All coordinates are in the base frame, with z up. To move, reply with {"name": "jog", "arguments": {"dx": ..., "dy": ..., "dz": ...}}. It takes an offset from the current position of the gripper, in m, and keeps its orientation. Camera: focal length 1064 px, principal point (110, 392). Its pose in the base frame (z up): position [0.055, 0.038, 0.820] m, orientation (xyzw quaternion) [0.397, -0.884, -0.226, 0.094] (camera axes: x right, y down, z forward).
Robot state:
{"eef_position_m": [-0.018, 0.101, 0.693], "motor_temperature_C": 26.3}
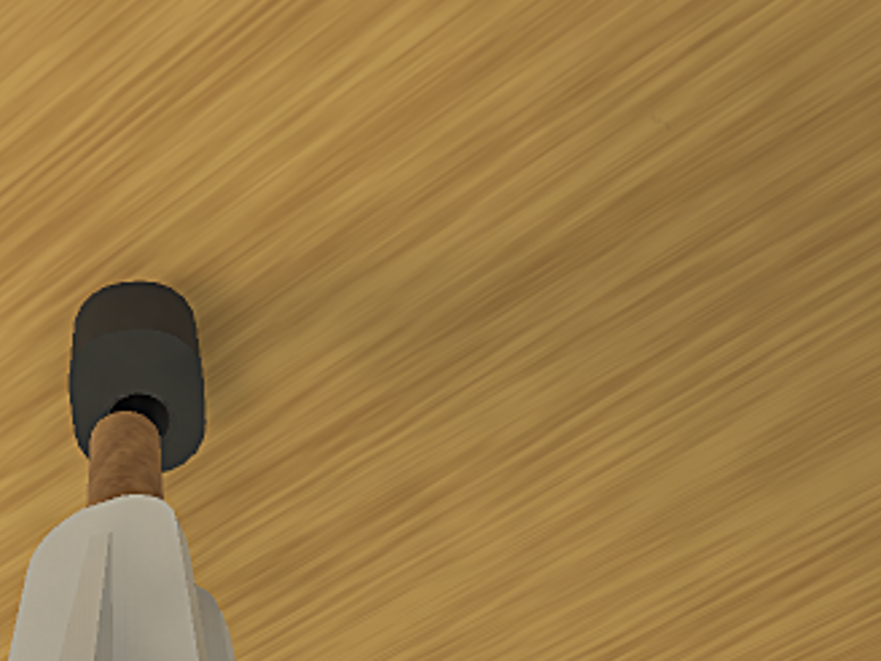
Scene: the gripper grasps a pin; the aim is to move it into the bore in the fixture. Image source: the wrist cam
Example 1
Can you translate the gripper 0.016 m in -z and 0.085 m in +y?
{"name": "jog", "arguments": {"dx": 0.000, "dy": 0.085, "dz": -0.016}}
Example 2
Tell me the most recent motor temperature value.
26.3 C
